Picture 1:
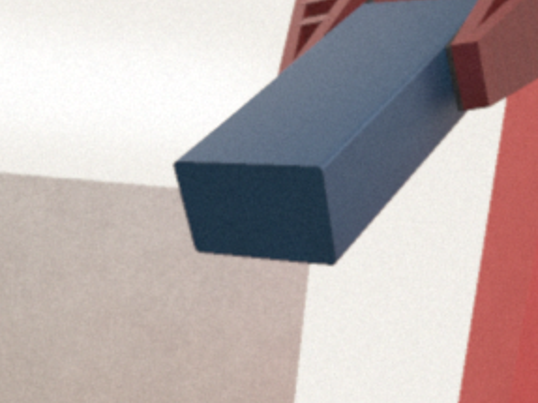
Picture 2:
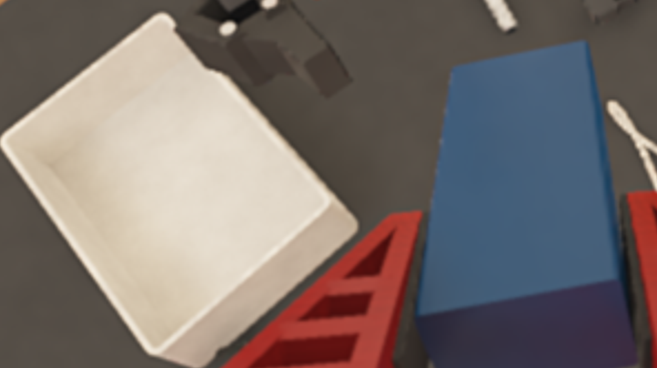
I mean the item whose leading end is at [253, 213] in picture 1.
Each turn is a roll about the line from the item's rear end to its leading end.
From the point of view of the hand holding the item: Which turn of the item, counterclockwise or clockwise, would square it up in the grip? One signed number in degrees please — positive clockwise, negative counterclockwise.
+7
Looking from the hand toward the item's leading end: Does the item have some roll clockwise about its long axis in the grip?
No
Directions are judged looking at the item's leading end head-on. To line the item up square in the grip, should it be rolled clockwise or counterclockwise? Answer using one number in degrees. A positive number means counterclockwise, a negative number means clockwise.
+7
